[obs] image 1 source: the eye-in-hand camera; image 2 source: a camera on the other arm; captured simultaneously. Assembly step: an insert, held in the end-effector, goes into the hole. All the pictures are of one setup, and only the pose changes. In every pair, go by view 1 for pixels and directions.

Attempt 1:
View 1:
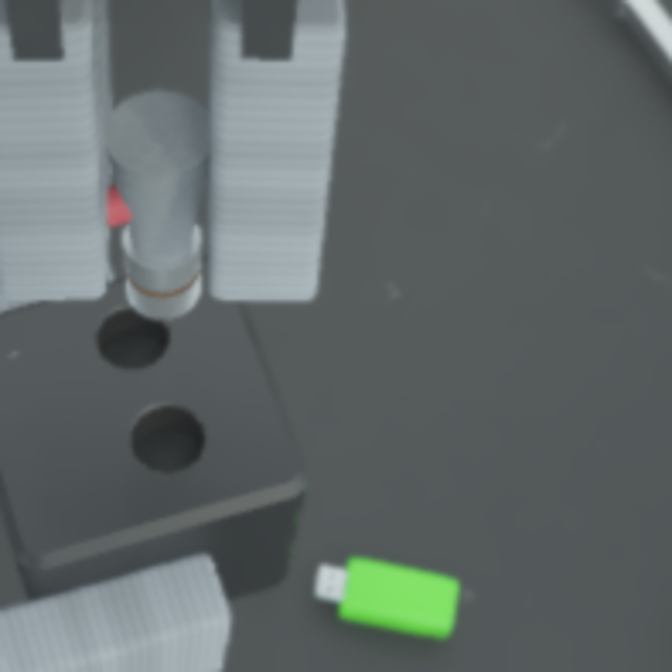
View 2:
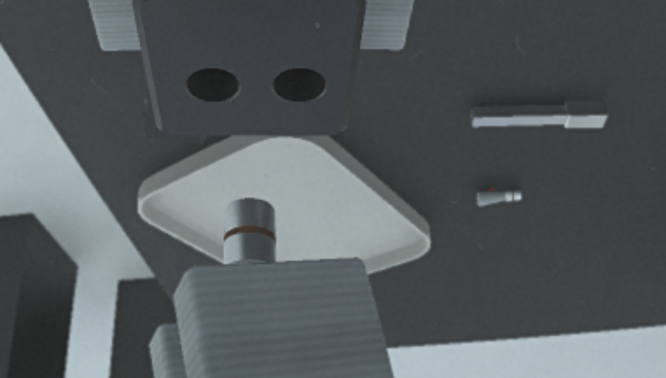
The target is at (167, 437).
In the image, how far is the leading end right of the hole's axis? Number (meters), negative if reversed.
-0.0002

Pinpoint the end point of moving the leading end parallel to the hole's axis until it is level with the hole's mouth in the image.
(165, 387)

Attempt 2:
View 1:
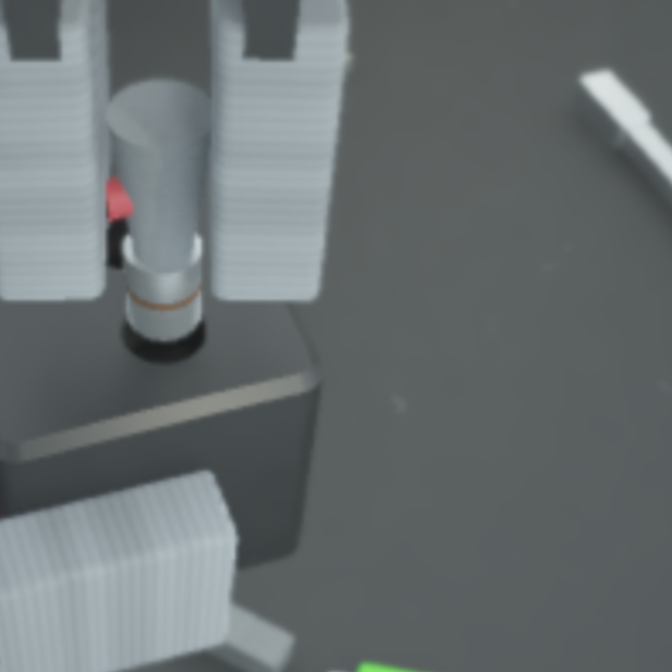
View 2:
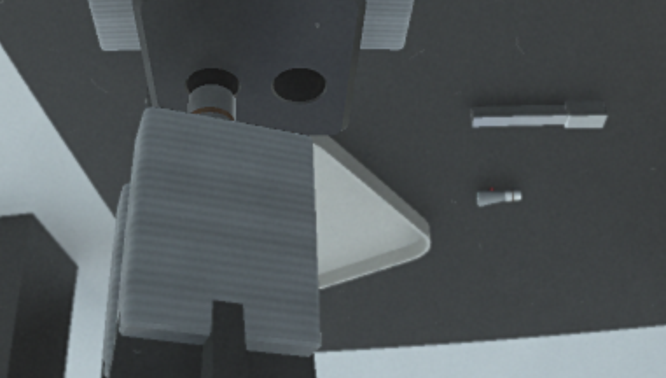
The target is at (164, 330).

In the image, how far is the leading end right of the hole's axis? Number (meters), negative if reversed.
0.0000

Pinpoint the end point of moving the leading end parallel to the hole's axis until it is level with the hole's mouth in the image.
(164, 330)

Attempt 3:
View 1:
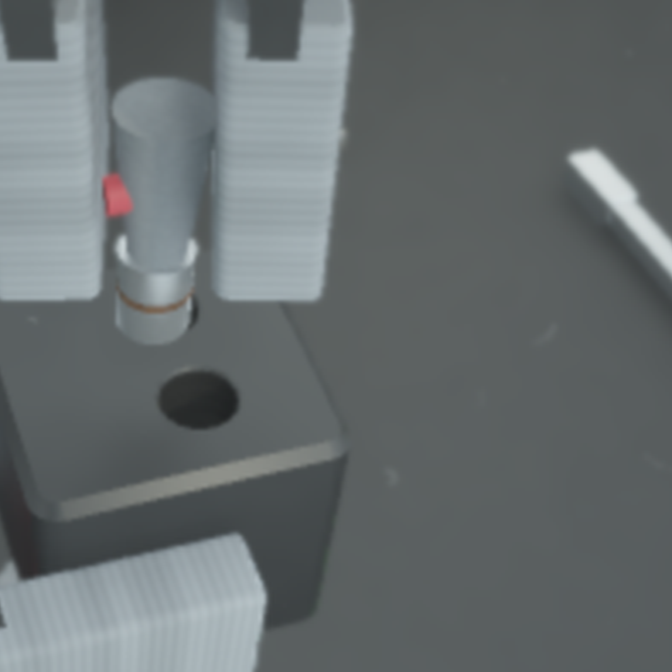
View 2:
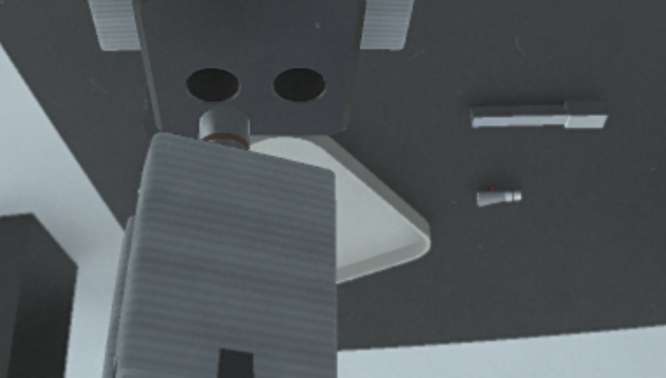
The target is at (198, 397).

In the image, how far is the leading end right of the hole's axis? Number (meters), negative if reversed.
-0.0056

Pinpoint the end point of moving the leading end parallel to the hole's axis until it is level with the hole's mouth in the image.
(150, 389)

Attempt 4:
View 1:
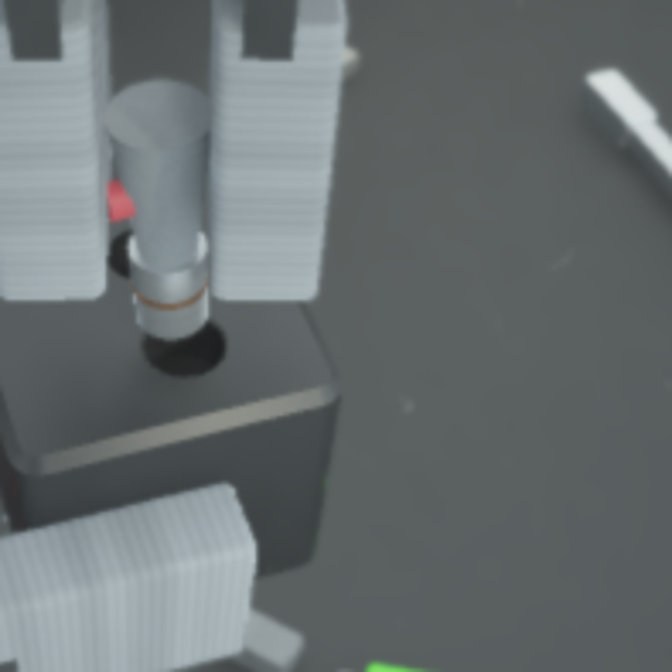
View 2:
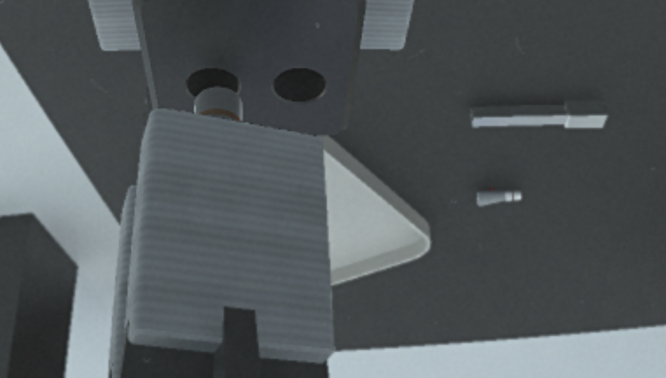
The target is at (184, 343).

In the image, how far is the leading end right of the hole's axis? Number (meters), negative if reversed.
-0.0014

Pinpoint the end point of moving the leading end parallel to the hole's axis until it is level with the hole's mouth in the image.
(171, 338)

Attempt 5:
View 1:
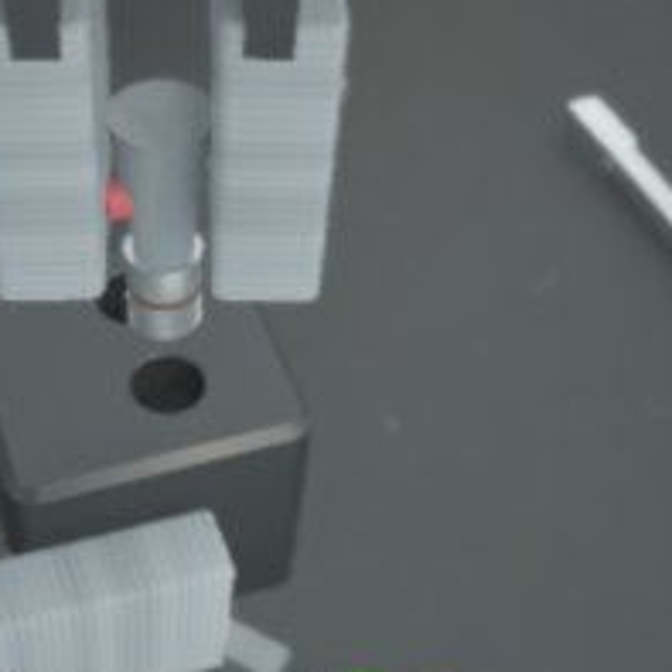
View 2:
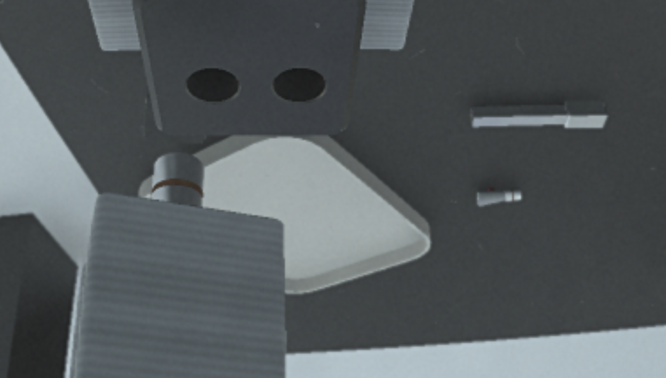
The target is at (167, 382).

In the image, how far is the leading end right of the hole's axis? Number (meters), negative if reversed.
-0.0003

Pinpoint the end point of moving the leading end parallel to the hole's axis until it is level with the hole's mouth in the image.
(165, 413)

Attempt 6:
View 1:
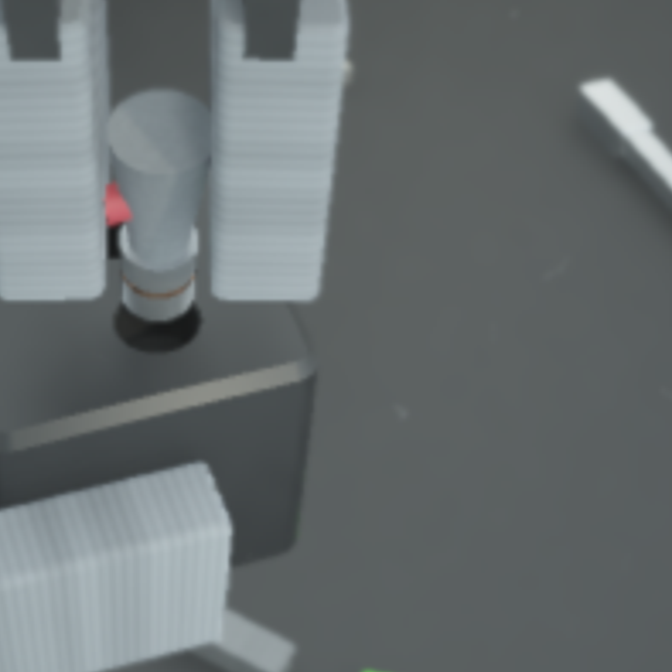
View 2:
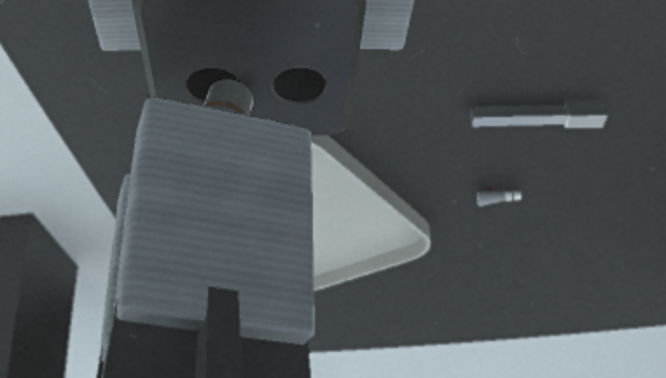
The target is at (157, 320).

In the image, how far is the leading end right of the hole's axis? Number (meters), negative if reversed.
0.0001

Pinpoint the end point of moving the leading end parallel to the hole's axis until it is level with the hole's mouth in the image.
(157, 297)
